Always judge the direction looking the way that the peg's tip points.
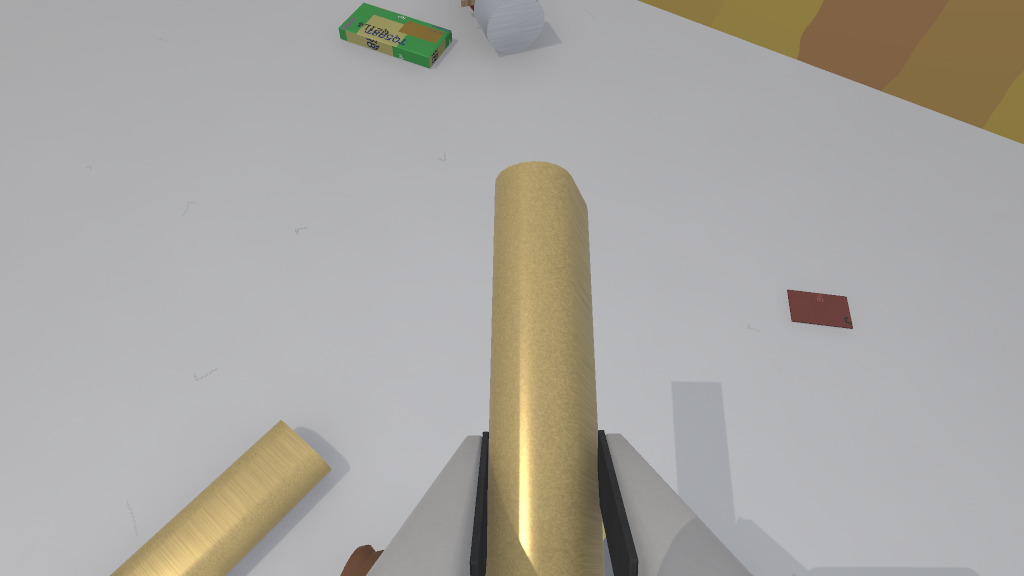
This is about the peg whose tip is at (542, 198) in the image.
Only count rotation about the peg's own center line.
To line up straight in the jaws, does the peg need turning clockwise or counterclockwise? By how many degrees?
20 deg clockwise

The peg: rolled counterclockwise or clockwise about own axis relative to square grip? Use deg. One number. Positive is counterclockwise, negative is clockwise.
+20
